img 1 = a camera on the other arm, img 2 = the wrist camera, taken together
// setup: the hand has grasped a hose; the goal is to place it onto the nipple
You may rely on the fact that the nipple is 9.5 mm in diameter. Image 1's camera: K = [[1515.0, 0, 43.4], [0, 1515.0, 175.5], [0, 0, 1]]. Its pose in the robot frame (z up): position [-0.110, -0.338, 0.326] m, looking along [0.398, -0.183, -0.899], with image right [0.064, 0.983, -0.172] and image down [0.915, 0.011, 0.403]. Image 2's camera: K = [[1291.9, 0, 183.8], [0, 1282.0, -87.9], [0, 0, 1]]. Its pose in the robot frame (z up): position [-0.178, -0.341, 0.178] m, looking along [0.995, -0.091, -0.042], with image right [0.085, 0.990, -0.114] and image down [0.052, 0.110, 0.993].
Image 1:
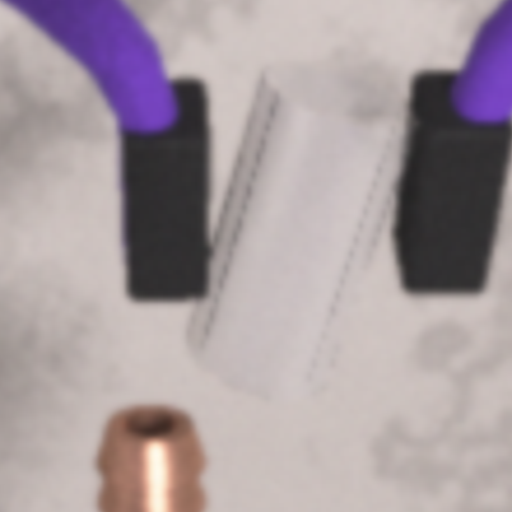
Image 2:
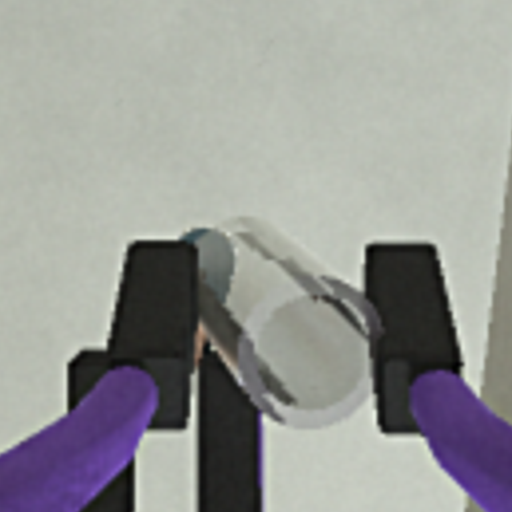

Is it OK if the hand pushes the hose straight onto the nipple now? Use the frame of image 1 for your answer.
No. Swing the hose's tail end 15° to the left and 7° further from the camera, pivoting on its leading end. Move the hose 9.2 mm to the left and 8.2 mm nearer to the camera. Then slide it straight on.
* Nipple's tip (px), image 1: (149, 423)
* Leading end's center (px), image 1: (256, 357)
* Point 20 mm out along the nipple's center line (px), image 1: (143, 196)
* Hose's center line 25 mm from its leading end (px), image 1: (338, 99)
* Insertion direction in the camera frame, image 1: [0.04, 0.95, 0.30]
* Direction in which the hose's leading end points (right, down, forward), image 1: [-0.20, 0.88, 0.42]
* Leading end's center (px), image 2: (243, 278)
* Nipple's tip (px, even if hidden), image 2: (155, 350)
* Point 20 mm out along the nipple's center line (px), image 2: (134, 388)
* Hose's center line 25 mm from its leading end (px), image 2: (310, 350)
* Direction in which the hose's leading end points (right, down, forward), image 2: [-0.19, 0.03, 0.98]
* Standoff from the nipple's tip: 2.4 mm
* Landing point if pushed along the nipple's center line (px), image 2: (244, 276)
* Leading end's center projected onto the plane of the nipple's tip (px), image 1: (256, 381)
